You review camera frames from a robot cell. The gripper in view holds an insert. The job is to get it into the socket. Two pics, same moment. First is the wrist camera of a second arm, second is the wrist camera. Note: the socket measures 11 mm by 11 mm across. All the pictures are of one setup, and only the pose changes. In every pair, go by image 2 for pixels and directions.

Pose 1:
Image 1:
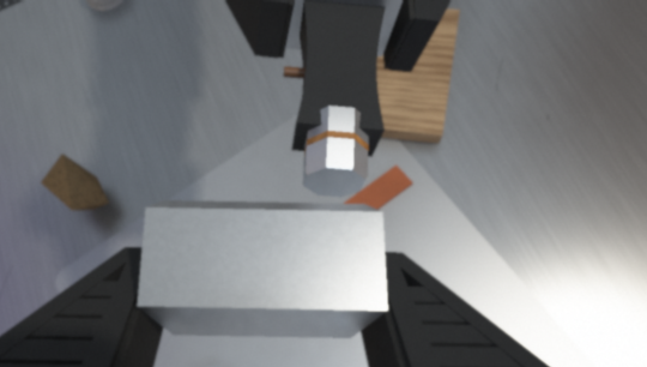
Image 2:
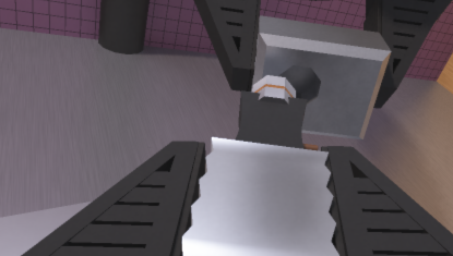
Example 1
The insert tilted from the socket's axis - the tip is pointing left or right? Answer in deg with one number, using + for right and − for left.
4
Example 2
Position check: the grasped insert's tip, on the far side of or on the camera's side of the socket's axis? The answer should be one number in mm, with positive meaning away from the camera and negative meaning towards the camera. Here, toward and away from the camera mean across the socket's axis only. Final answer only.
-2.2
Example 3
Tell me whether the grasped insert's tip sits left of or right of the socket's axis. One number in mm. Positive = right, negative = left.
-6.3
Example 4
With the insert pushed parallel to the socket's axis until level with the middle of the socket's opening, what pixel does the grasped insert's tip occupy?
(273, 81)
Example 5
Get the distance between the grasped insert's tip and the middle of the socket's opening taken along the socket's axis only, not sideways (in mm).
7.7 mm

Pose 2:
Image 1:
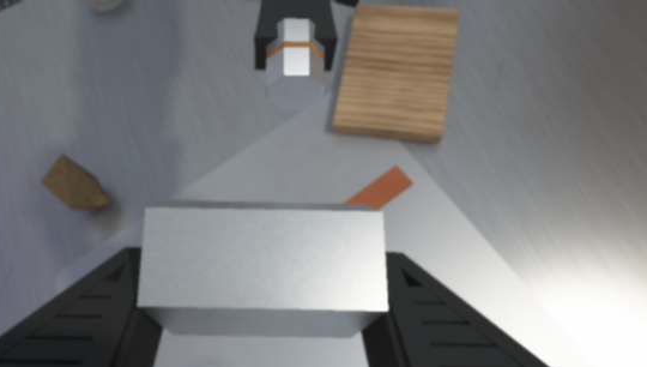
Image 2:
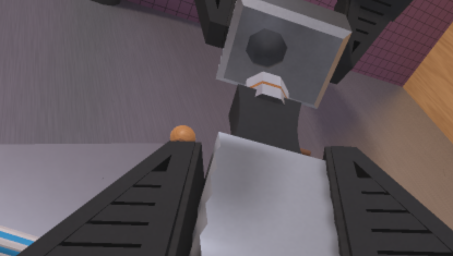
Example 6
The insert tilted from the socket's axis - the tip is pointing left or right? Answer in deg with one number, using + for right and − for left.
0
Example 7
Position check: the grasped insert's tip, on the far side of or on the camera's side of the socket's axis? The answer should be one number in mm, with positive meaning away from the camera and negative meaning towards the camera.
0.1
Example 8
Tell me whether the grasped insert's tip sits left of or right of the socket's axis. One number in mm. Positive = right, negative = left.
0.0
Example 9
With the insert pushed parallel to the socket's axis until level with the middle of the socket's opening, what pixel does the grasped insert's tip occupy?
(266, 49)
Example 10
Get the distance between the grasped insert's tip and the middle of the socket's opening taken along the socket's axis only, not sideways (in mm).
25.4 mm
